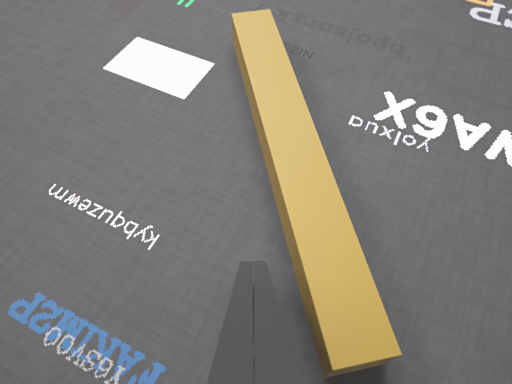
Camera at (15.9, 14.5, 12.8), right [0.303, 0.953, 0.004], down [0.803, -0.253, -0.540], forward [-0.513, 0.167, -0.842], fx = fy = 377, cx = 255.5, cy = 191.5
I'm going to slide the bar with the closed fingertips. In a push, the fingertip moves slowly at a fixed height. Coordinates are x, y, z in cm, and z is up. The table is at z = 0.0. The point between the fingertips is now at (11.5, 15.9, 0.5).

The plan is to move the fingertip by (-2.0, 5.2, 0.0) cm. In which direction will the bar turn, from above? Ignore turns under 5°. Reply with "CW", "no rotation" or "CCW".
CCW
